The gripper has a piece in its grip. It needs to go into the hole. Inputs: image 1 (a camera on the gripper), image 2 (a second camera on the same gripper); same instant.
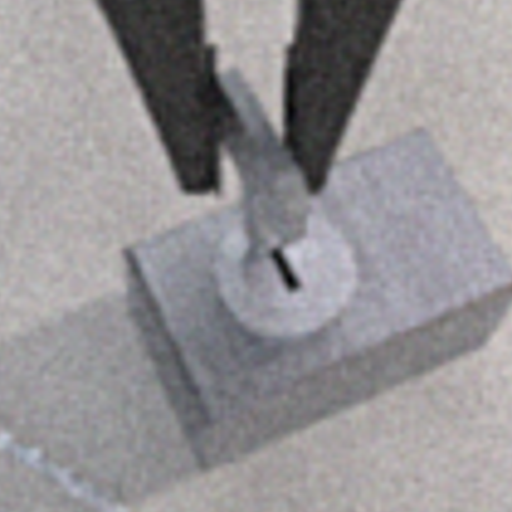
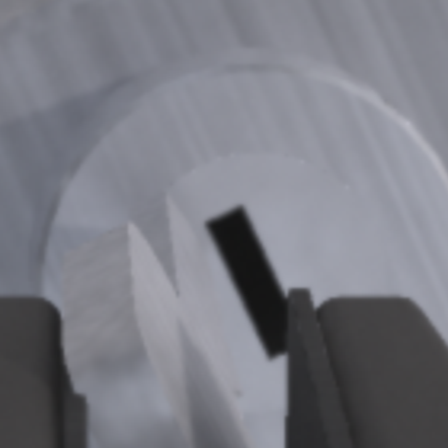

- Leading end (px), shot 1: (259, 253)
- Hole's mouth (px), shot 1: (284, 268)
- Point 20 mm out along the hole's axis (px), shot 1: (294, 216)
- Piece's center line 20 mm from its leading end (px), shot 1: (259, 209)
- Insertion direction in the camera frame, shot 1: [-0.05, 0.46, 0.89]
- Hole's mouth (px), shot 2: (256, 282)
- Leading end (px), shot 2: (180, 250)
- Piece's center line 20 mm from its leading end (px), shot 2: (196, 368)
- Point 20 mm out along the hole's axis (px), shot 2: (306, 370)
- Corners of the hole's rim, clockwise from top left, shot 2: (203, 222), (242, 203), (308, 342), (268, 361)
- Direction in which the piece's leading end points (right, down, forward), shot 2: [0.00, -0.24, 0.97]
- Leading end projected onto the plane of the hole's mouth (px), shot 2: (178, 246)
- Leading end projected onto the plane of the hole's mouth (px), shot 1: (258, 256)
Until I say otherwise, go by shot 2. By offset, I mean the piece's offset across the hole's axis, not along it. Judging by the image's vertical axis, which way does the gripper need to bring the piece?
Down
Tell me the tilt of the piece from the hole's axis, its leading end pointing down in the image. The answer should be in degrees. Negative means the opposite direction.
-5
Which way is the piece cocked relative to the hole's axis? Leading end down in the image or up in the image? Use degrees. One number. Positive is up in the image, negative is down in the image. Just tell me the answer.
5
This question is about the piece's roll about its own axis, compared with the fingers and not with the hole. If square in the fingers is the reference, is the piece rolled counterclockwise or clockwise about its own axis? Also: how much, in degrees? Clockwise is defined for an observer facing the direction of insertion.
27° counterclockwise
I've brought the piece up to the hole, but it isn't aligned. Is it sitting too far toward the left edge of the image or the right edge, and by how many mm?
The left edge, 4 mm
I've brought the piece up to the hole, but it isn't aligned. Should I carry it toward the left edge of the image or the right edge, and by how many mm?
The right edge, 4 mm
